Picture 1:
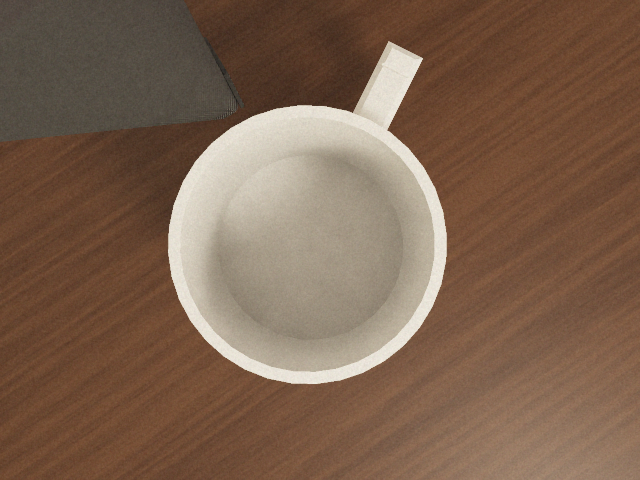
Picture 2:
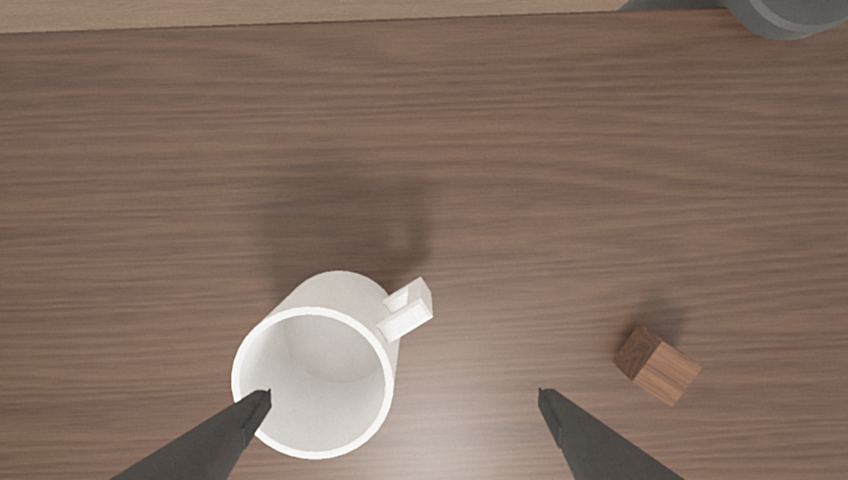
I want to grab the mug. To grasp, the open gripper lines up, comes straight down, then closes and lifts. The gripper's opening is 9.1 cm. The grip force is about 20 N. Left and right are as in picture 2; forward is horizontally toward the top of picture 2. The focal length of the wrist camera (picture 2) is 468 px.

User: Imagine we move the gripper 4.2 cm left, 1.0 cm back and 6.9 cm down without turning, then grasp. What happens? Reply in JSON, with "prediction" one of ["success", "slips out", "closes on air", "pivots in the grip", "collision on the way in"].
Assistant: {"prediction": "closes on air"}
